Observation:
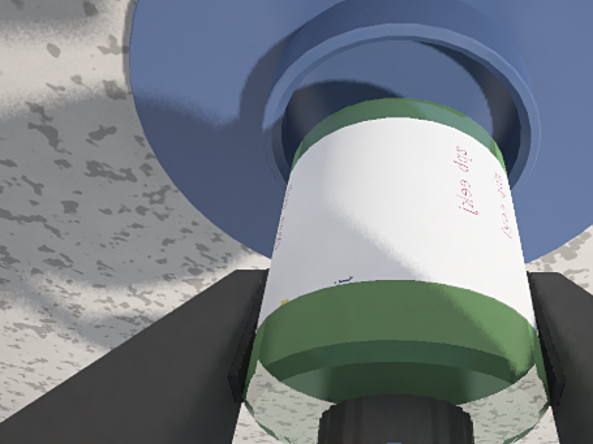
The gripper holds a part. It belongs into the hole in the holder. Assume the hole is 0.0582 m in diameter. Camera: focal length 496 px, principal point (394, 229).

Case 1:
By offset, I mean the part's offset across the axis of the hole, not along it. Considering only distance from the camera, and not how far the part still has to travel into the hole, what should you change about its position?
Move it closer to the camera
